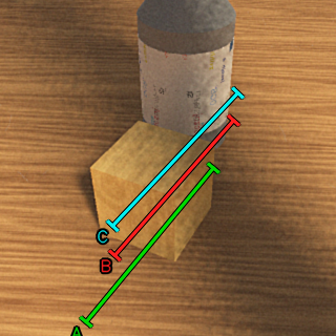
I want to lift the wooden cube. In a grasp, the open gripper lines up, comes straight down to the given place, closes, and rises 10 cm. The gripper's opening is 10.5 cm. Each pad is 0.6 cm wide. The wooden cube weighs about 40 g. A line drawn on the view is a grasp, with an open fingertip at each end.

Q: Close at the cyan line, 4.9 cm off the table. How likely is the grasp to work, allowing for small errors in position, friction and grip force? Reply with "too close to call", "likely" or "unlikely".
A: unlikely
